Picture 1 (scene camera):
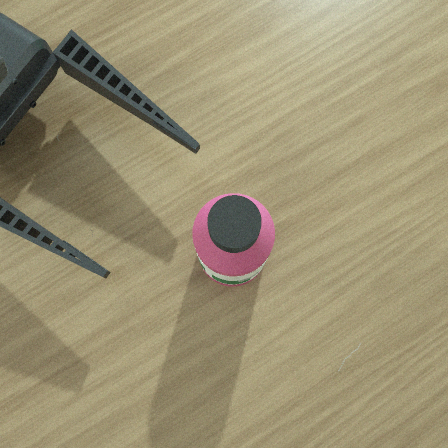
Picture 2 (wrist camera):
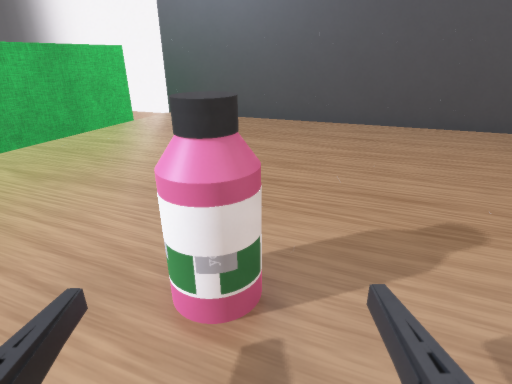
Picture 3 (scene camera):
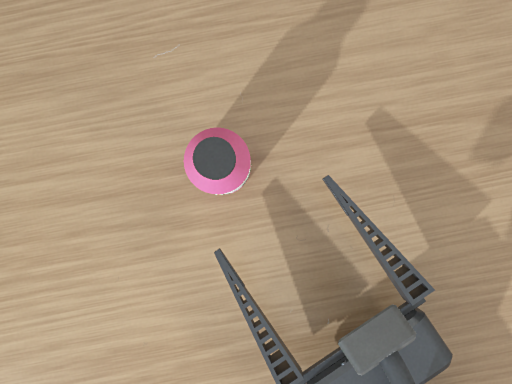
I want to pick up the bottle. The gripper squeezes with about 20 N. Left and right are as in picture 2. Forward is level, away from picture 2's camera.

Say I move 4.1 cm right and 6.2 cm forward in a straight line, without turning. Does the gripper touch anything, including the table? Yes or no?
Yes
